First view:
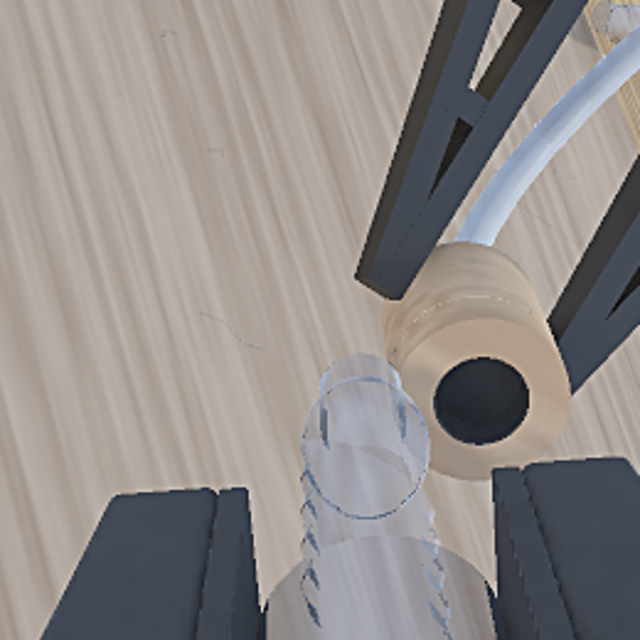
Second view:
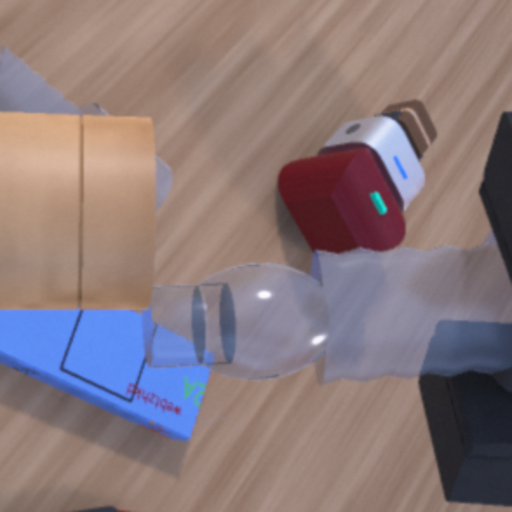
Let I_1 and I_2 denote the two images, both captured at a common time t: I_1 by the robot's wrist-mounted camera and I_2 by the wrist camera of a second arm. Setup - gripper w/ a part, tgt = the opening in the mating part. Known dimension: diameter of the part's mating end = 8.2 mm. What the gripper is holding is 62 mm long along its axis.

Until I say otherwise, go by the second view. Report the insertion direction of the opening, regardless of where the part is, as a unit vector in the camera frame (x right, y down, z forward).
[-0.98, -0.01, -0.21]

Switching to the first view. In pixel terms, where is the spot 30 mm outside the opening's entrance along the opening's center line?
(520, 555)

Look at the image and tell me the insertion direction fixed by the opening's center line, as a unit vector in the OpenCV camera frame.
[-0.04, -0.39, 0.92]

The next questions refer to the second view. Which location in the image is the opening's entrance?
(148, 214)

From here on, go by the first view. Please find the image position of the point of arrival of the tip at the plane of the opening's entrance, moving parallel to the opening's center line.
(360, 385)

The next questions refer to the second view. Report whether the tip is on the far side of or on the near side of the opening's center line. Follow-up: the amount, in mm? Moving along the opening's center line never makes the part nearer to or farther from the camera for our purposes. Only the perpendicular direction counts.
Far side, 5.7 mm

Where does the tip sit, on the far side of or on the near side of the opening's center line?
Far side

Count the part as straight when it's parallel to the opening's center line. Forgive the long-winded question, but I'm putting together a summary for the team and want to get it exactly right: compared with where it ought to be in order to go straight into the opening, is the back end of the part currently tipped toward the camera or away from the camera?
Away

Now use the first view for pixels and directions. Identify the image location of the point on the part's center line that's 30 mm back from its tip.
(374, 563)

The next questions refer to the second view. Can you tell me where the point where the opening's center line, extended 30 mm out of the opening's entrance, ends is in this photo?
(450, 220)

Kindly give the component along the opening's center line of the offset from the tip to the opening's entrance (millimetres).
0.4 mm

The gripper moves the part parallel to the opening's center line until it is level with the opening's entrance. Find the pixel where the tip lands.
(142, 327)

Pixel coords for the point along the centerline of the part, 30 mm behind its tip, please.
(427, 311)

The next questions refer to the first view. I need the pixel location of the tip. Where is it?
(360, 387)

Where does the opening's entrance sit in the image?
(481, 401)

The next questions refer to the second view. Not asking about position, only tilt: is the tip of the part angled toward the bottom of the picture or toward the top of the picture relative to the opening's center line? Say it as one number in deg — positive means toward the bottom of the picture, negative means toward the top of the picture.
3

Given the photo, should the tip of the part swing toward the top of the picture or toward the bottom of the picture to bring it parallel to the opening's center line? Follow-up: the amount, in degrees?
Up, 3°

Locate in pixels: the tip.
(147, 327)

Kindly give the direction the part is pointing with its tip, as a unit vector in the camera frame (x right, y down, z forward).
[-0.96, 0.04, -0.26]
